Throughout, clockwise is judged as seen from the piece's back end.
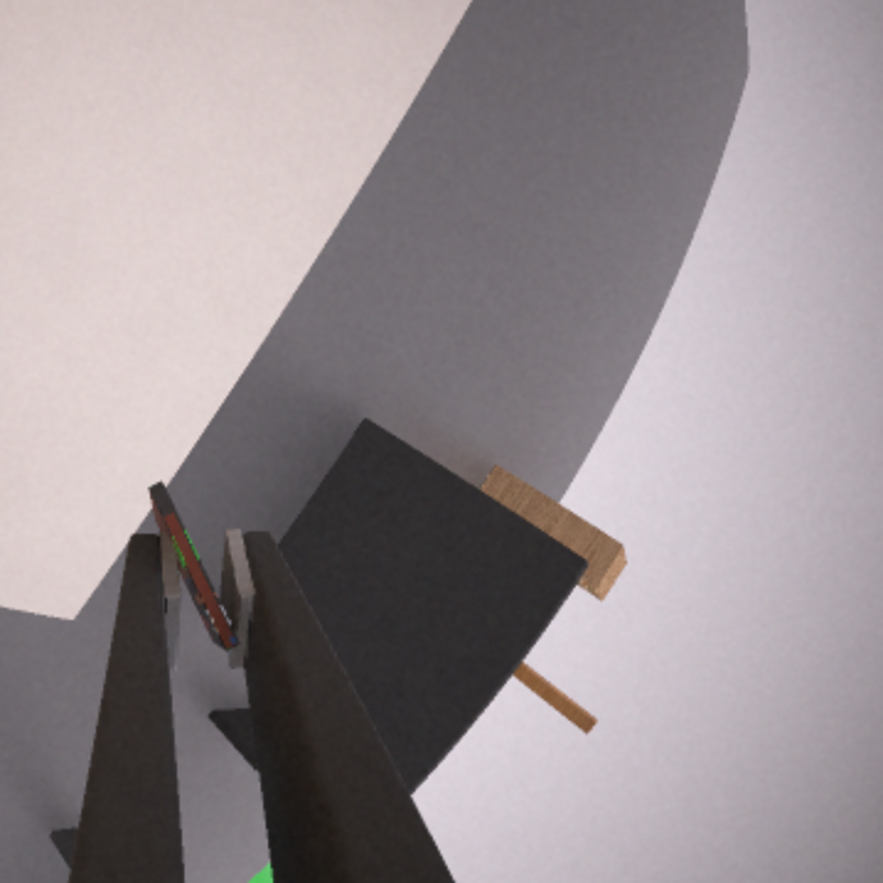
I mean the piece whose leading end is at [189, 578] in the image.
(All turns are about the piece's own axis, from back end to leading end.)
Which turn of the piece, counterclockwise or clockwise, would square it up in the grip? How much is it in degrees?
24.0 degrees clockwise
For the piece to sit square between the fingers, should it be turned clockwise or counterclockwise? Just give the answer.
Clockwise
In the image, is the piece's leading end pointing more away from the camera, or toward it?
Away
